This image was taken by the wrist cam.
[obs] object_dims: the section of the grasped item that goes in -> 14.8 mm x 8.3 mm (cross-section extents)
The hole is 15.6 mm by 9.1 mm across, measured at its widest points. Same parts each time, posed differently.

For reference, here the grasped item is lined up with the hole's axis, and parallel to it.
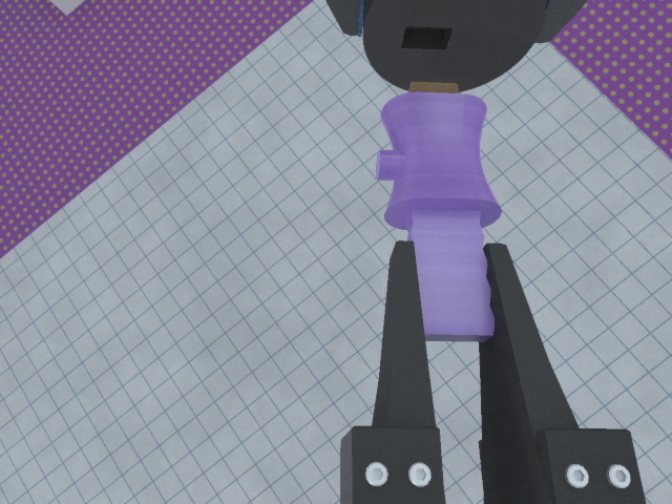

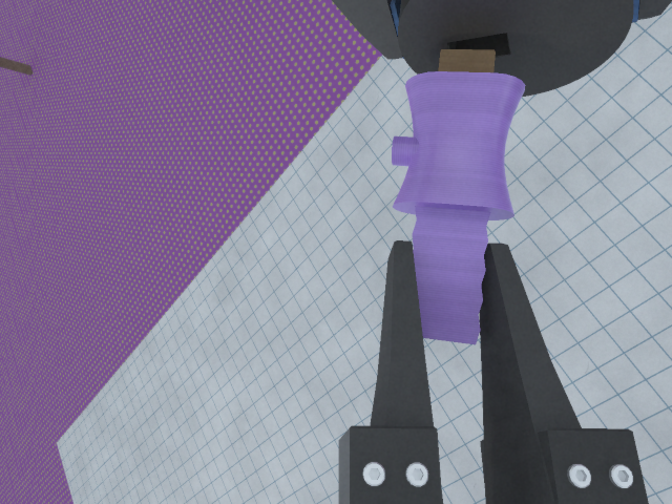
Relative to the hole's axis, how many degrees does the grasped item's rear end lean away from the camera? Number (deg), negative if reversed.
9

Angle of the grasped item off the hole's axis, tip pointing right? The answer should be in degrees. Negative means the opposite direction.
1

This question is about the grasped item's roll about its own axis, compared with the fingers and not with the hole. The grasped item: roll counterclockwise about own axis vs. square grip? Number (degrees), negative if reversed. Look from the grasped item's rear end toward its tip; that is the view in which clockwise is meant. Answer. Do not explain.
13

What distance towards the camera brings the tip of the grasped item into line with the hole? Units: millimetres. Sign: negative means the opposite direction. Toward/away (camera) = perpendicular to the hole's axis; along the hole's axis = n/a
1.3

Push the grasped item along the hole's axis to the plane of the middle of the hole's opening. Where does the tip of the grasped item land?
x=467, y=52

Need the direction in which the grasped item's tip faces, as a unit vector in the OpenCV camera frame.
[0.12, -0.99, 0.09]

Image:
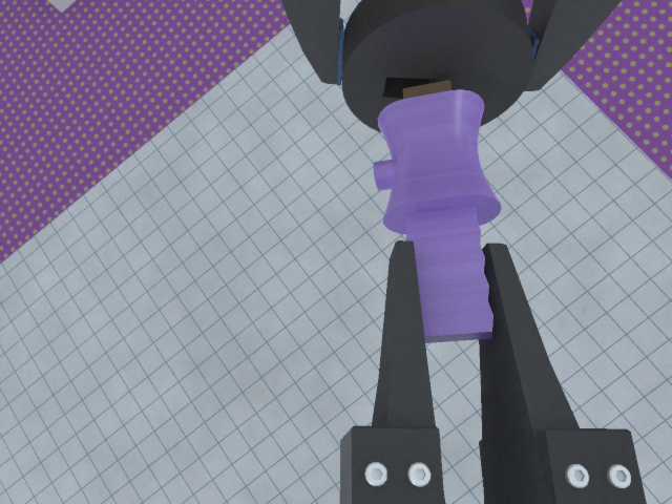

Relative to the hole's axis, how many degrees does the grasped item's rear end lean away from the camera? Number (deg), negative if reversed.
-1

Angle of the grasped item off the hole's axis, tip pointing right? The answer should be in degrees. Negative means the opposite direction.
-1

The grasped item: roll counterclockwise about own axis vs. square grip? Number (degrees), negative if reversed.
17

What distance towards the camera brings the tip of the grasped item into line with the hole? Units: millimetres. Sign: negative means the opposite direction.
1.7

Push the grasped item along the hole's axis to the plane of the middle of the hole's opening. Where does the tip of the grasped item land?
x=427, y=90

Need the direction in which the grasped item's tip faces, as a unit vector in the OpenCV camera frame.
[-0.01, -0.91, 0.42]

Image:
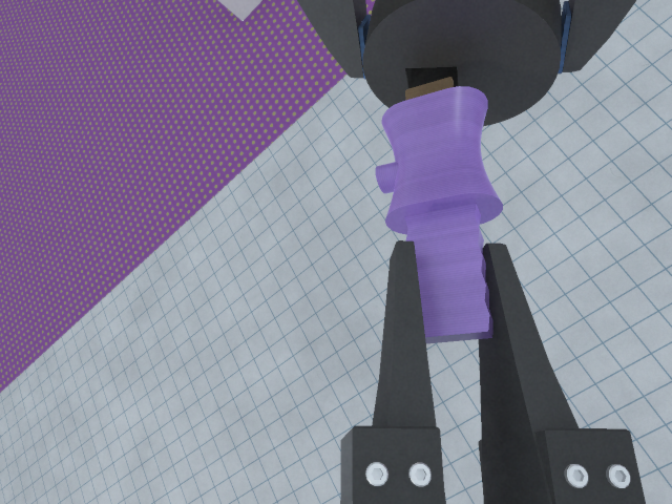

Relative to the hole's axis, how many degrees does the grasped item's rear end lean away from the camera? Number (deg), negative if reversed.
-3

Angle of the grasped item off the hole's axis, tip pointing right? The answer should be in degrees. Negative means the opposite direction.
-10

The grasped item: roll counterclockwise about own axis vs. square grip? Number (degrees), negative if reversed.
27

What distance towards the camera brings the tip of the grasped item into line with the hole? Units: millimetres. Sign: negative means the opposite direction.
1.6

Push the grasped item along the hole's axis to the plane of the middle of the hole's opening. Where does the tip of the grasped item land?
x=432, y=81

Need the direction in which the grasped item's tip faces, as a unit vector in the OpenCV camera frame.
[0.01, -0.91, 0.40]

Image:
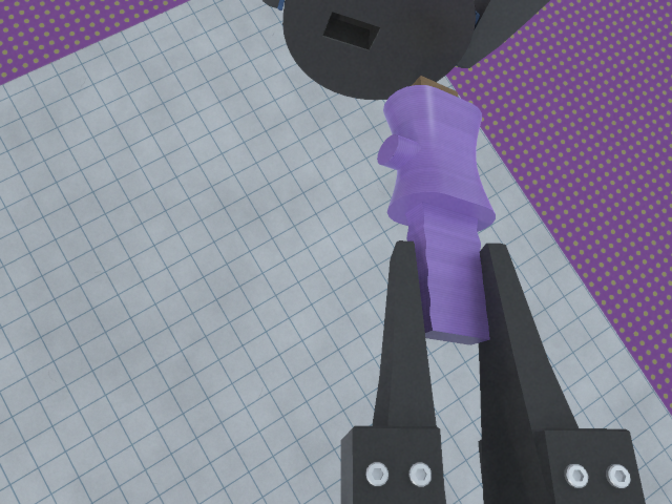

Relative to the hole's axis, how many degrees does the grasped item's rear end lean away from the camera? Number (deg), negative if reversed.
2

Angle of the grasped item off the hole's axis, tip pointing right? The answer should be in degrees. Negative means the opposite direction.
-2

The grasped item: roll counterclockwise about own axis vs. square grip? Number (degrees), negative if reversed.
-26

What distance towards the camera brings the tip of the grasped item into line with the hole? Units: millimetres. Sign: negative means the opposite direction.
13.8

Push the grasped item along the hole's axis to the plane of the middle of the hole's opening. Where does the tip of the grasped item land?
x=429, y=63

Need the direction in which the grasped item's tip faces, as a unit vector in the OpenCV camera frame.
[0.01, -0.91, 0.40]

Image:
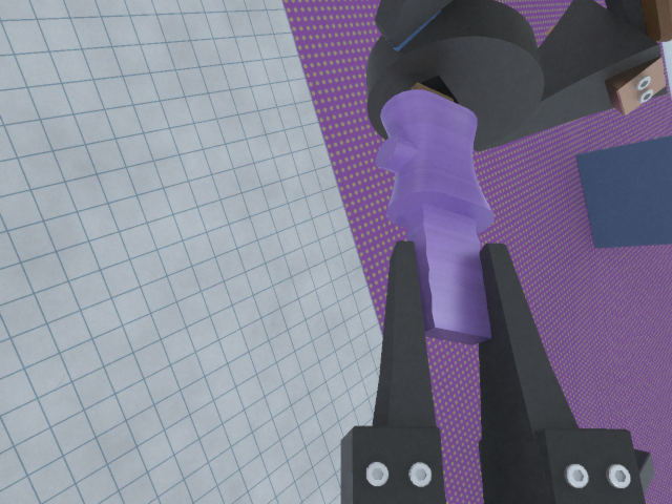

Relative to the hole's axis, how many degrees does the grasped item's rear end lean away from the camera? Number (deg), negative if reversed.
-3

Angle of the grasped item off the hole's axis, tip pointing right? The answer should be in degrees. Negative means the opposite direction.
-1

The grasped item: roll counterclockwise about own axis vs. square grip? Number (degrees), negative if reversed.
-27

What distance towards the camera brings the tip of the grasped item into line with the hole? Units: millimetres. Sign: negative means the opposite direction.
-4.5

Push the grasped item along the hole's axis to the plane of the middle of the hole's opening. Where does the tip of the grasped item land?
x=425, y=87

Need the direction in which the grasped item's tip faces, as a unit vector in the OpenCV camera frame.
[0.00, -0.89, 0.45]

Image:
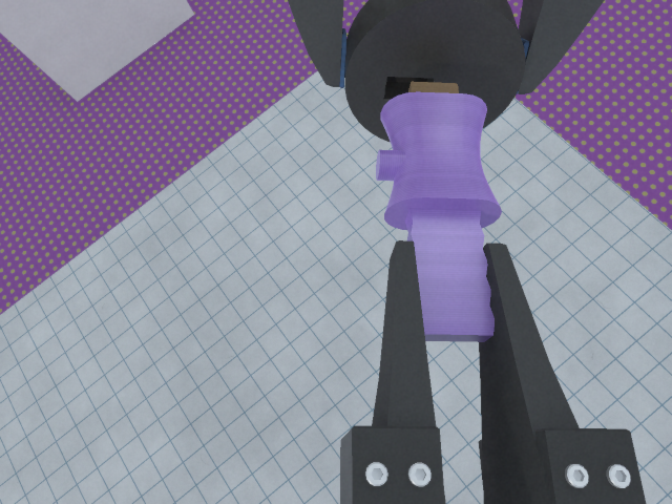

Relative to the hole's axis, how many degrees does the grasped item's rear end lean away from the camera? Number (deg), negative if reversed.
9

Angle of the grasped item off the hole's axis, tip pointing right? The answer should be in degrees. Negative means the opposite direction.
2

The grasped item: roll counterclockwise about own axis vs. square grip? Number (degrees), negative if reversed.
0

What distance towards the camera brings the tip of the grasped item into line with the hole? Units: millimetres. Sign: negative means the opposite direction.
-4.0

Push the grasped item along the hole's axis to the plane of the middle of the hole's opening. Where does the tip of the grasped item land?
x=428, y=75

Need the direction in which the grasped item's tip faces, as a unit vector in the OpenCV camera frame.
[0.01, -0.91, 0.40]

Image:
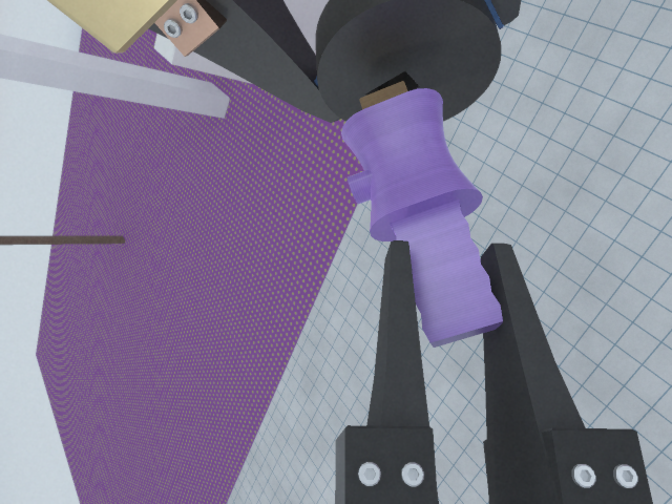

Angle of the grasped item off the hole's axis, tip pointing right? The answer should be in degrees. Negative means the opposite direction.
-10

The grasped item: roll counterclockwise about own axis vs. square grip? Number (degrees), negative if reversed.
20

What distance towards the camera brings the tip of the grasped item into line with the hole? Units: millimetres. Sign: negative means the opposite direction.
-6.1

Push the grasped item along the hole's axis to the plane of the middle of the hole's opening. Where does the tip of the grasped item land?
x=381, y=79

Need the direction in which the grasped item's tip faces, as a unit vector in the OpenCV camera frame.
[-0.22, -0.88, 0.42]
